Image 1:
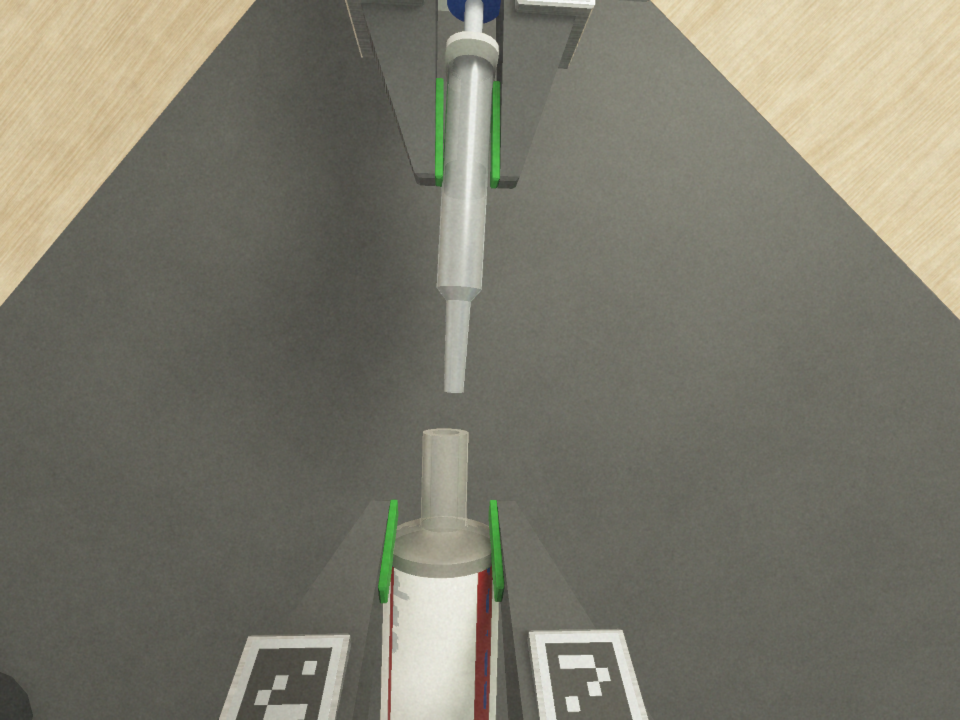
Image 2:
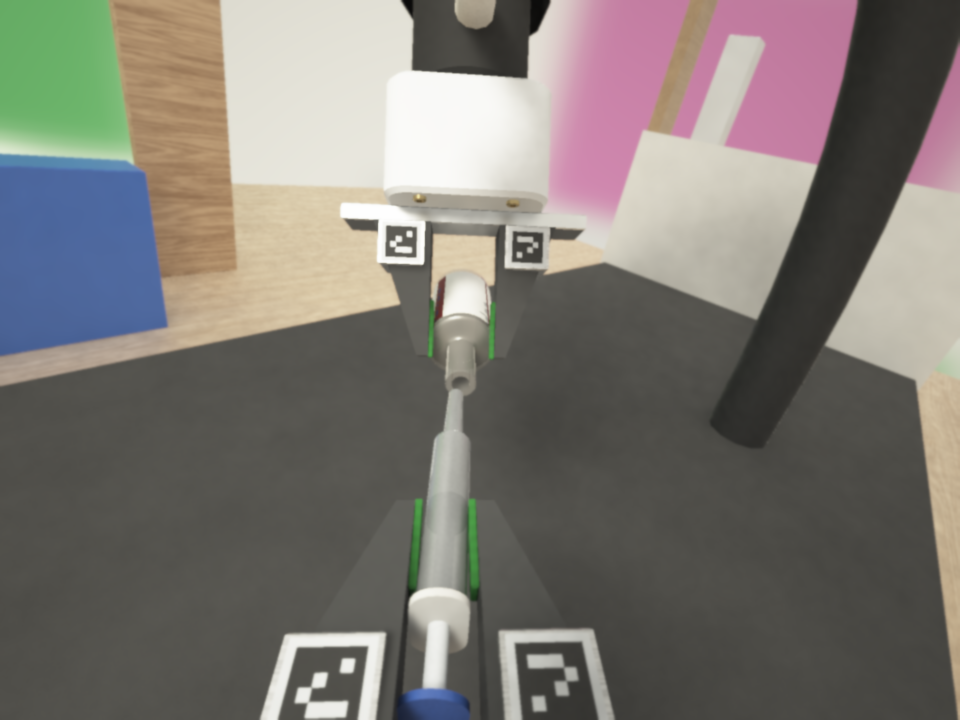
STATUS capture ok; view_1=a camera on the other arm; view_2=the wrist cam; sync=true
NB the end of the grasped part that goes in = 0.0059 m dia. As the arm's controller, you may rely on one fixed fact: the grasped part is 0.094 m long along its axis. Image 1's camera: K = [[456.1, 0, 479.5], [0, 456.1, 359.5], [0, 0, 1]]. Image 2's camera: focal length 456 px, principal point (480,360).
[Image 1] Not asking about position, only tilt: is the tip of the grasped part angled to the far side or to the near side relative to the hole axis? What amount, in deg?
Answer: far side, 1.2°

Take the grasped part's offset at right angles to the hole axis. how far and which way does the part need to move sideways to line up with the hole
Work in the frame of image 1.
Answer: 2 mm left

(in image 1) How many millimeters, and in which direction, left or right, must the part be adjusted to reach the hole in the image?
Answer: 2 mm, left

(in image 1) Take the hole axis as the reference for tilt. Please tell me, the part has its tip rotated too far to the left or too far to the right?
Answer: Too far to the left.

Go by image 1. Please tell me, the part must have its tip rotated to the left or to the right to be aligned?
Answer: To the right.

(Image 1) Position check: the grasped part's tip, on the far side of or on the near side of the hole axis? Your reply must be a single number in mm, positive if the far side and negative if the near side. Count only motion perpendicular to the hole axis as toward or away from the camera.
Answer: -3

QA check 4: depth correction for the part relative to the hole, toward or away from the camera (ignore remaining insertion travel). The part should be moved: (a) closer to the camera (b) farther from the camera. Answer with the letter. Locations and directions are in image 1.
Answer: b

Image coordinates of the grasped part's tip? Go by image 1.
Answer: (453,391)

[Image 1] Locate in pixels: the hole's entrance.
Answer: (445,432)

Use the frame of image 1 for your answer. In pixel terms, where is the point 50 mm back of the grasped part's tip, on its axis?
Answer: (464,184)

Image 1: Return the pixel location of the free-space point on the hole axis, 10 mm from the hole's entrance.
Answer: (446,392)

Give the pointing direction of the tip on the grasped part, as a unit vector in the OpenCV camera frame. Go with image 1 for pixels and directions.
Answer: [-0.06, 1.00, 0.03]

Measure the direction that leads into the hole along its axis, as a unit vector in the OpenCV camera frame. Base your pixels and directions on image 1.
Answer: [-0.03, 1.00, 0.01]

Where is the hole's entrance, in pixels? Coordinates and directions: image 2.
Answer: (460,384)

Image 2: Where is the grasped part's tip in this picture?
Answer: (455,394)

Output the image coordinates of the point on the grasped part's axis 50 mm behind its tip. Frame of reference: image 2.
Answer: (447,511)

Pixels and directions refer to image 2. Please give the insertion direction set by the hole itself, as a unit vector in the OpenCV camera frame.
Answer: [-0.03, -0.55, 0.84]

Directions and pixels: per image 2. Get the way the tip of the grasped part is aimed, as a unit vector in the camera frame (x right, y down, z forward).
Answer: [0.00, -0.53, 0.85]

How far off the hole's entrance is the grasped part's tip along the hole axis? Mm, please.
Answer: 10 mm

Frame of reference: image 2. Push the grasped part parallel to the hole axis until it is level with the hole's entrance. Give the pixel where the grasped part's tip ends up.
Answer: (456,377)

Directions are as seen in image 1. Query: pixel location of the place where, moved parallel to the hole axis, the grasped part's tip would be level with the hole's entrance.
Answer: (452,434)

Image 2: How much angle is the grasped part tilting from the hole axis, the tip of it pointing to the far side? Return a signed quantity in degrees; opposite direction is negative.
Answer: 1.2

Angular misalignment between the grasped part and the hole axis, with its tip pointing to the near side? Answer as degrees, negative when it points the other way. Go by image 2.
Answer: -1.2
